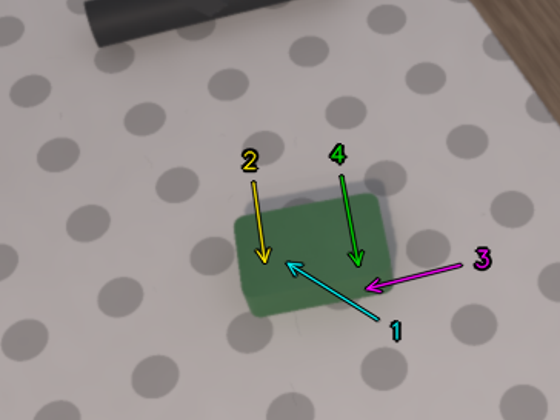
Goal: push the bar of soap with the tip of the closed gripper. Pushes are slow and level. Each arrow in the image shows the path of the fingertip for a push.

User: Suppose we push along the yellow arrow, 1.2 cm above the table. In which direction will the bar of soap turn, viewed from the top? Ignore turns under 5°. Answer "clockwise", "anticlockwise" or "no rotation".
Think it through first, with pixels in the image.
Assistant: The push goes from [253, 182] to [264, 262].
In the image, it goes mostly down.
The center of mass is at [314, 254].
The push's line passes left of the center of mass.
Pushing down, left of the center of mass, turns it counterclockwise.
Answer: anticlockwise
